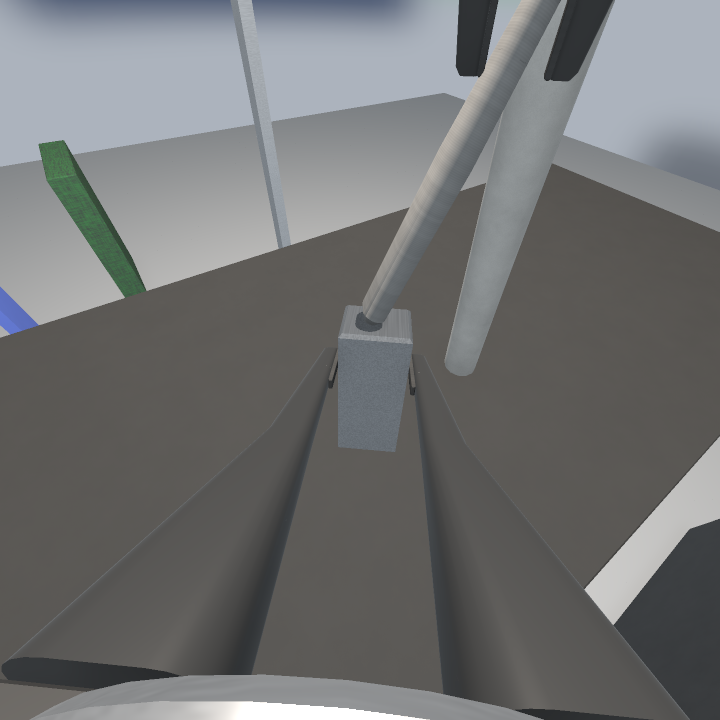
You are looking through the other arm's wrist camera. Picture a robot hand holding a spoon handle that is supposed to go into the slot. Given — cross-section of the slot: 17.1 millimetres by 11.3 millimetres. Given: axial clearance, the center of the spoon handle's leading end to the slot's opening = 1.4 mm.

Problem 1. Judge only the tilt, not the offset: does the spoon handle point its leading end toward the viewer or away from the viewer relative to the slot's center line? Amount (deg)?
5° away

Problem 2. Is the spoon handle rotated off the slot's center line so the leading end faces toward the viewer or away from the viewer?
Away

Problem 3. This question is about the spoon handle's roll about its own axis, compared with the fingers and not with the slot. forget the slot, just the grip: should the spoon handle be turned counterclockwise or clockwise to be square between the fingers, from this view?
clockwise

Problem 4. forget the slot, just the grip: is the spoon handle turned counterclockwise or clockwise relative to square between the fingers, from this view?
counterclockwise

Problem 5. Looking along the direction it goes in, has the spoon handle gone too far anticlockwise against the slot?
Yes

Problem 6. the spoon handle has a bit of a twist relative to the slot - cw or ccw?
ccw

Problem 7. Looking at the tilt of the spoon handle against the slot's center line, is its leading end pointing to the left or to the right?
Left

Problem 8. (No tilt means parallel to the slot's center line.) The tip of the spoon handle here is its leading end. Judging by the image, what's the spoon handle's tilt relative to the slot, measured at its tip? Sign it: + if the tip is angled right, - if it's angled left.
-21°

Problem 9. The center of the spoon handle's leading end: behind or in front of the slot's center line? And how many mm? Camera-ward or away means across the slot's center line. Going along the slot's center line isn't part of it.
0.2 mm in front

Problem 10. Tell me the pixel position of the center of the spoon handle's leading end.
(369, 318)

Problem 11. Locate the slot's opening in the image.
(369, 320)

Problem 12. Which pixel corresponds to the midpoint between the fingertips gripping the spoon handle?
(513, 76)

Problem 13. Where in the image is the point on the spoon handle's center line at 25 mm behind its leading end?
(397, 267)

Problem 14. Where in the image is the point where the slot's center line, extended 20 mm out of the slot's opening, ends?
(372, 275)

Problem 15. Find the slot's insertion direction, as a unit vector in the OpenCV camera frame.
[-0.05, 0.78, 0.62]

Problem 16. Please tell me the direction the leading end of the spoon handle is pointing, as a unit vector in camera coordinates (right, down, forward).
[-0.40, 0.66, 0.64]

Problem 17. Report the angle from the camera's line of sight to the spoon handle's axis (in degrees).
58

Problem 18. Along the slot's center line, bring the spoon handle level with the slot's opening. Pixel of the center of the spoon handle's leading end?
(369, 321)

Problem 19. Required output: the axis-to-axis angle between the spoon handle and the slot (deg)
21
